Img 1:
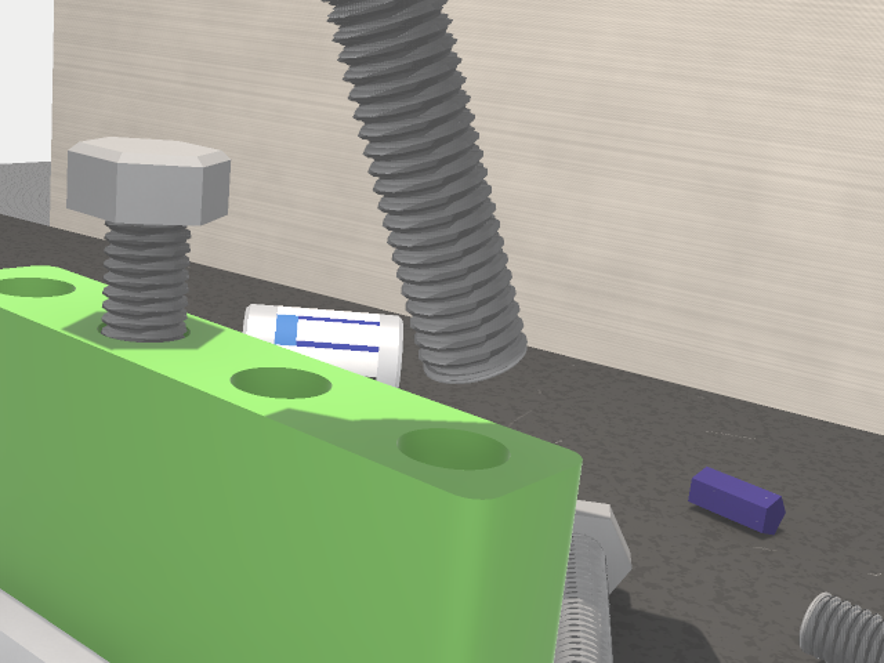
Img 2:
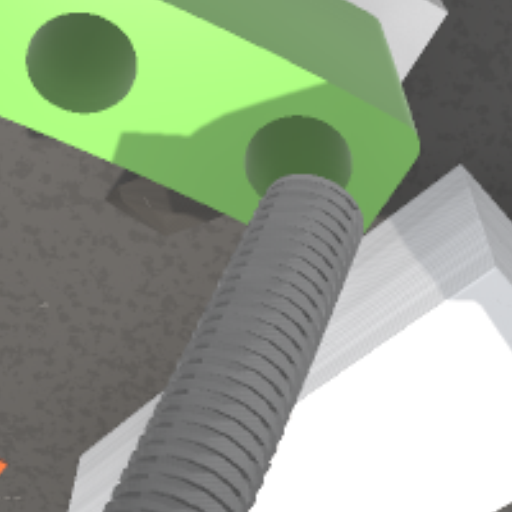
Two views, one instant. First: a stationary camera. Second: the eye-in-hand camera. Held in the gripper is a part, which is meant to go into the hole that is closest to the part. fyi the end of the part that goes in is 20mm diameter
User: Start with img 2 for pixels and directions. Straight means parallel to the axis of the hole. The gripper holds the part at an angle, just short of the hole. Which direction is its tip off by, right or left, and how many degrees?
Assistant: Right, 18 degrees
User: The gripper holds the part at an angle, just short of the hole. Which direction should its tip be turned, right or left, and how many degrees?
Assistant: Left, 18 degrees
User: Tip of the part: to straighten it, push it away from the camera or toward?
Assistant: Away
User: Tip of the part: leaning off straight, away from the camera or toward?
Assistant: Toward
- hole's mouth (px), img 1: [453, 448]
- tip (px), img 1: [475, 359]
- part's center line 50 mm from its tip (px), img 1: [407, 91]
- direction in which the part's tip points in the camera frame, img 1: [0.24, 0.89, 0.39]
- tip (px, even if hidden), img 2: [314, 213]
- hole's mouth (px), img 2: [298, 164]
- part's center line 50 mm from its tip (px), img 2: [222, 414]
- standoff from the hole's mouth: 18.0 mm
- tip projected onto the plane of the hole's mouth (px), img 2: [310, 171]
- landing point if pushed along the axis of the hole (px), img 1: [465, 452]
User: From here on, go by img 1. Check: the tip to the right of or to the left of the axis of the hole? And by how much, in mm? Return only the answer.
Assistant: right, 2.3 mm
